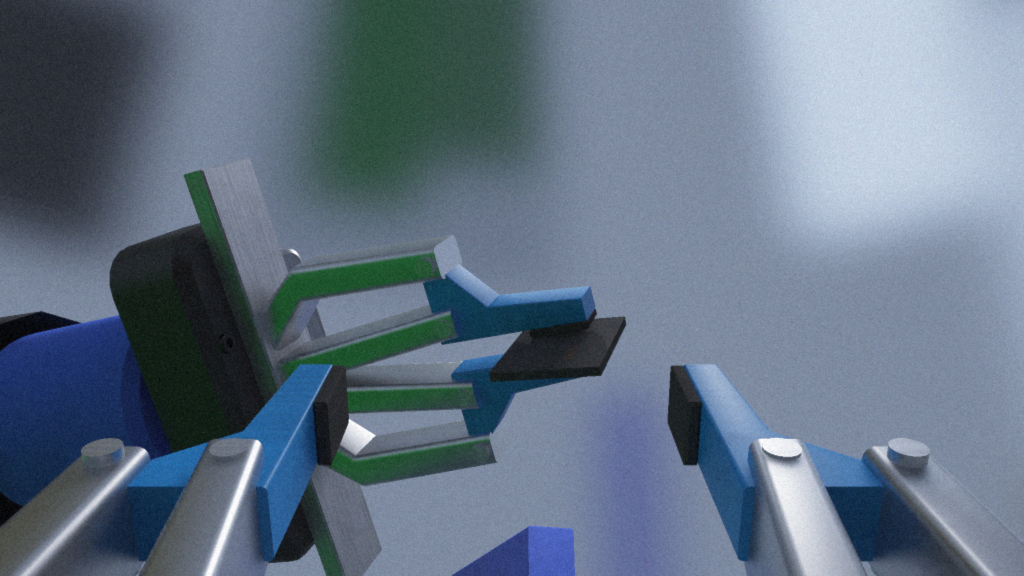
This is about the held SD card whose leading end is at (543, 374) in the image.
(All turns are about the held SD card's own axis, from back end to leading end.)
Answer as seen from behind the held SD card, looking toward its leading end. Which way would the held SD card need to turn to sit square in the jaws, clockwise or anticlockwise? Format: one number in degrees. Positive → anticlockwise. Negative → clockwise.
-5
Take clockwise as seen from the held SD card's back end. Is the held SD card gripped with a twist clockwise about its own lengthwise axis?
No
